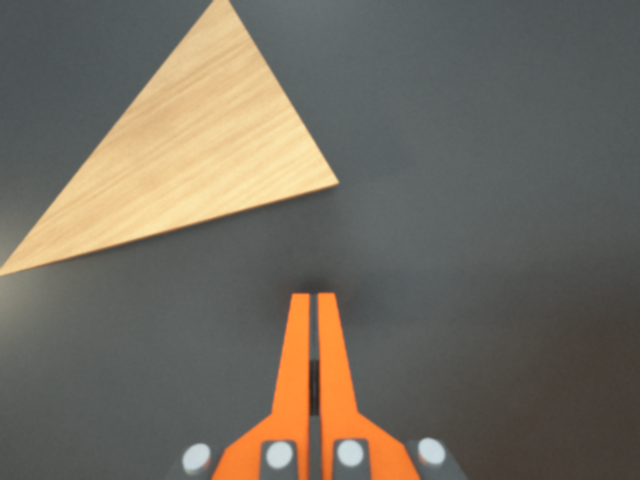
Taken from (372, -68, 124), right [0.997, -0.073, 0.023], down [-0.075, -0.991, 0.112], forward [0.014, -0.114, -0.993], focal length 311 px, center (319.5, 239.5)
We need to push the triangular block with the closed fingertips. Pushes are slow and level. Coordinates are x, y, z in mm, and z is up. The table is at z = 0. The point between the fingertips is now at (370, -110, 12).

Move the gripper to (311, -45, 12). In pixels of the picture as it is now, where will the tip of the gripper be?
(130, 152)

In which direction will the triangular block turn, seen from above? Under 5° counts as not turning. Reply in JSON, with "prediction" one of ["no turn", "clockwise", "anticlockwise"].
{"prediction": "clockwise"}

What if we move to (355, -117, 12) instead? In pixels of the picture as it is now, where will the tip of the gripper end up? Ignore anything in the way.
(276, 338)

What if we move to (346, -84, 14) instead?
(241, 254)

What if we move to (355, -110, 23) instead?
(272, 333)
